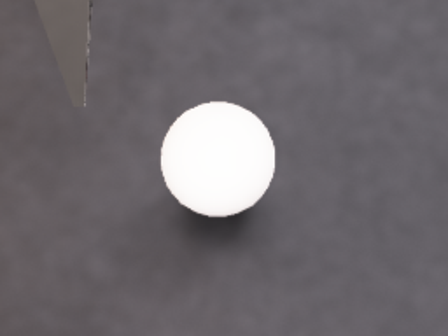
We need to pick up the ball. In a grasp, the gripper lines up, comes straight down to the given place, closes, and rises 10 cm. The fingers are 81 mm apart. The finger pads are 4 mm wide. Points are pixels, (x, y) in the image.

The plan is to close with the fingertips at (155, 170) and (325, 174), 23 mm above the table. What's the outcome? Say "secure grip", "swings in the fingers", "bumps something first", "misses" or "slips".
secure grip
